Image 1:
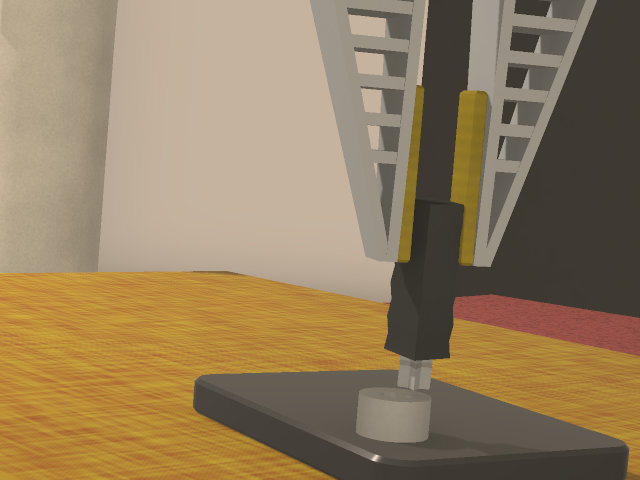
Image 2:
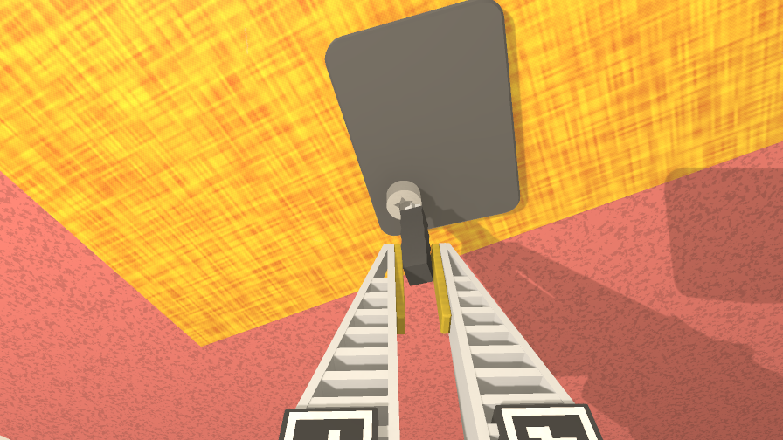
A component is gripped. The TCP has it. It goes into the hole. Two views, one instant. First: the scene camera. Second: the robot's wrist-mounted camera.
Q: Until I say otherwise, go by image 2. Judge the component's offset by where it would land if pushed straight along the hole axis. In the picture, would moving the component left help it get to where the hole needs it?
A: Yes

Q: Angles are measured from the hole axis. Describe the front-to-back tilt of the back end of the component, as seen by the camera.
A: Leaning away from the camera
